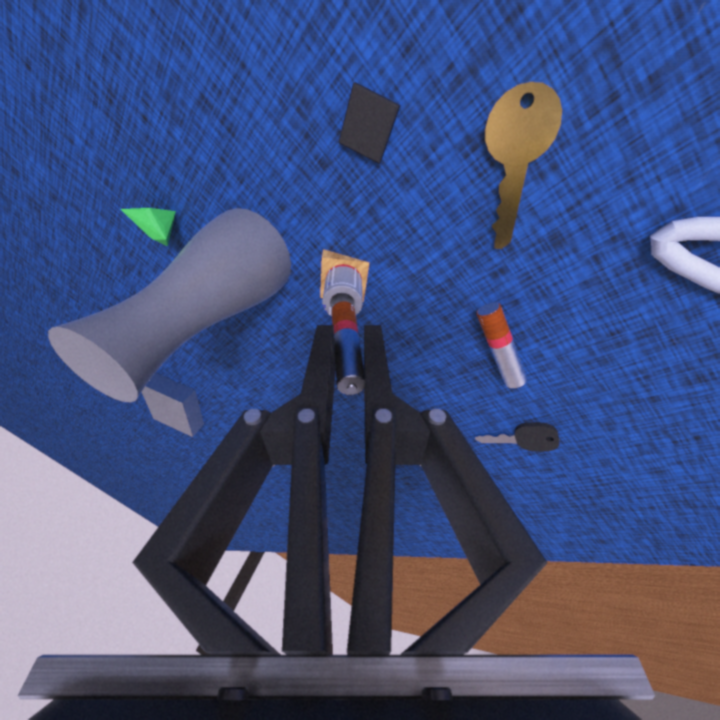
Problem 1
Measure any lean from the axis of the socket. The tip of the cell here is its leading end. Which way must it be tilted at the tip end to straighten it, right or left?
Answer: right
